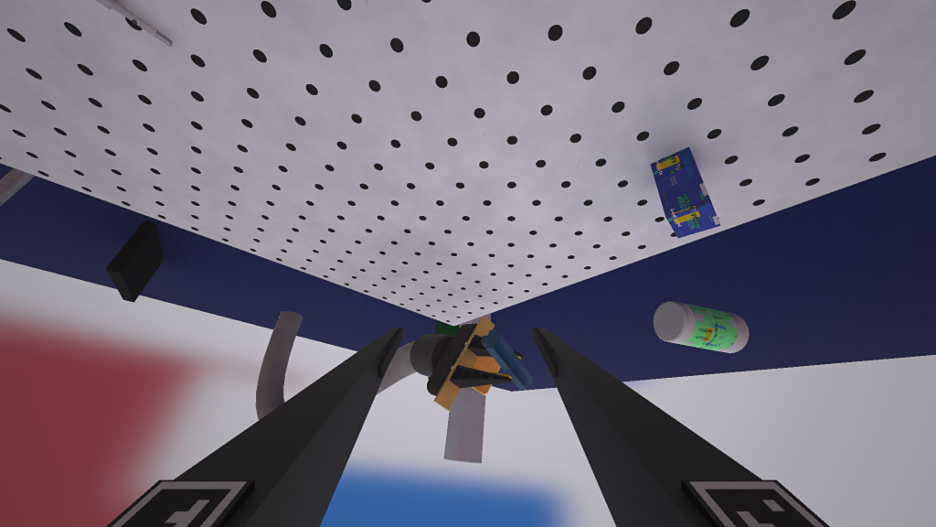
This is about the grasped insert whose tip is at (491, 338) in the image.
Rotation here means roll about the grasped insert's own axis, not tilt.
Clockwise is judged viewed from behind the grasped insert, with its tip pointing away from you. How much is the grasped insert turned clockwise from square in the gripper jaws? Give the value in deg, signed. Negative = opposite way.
18
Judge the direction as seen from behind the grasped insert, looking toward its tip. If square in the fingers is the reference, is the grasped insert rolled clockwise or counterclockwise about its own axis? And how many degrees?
18° clockwise
